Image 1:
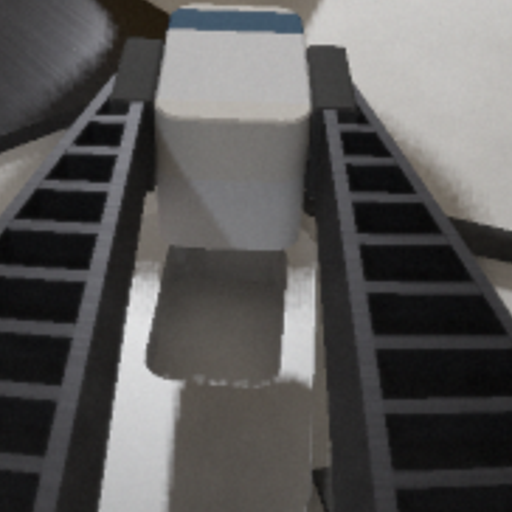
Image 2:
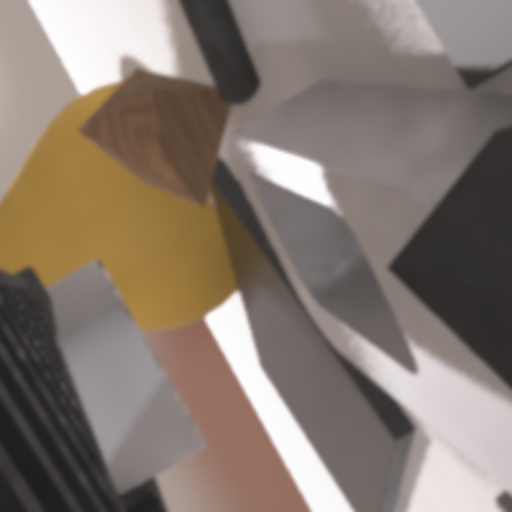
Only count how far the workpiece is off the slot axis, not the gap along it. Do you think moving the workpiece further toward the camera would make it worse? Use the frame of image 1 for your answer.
No
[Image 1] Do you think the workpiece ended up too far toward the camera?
No
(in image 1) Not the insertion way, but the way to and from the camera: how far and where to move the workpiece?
6.4 mm closer to the camera
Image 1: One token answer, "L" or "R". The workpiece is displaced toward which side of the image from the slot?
R
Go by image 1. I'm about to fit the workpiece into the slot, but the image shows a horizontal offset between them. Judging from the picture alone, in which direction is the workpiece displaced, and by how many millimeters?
Right, 1.1 mm.
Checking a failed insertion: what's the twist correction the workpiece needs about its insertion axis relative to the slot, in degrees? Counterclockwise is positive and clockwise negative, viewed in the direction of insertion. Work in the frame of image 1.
-4°
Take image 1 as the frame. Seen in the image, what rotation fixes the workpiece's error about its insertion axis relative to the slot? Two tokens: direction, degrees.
clockwise 4
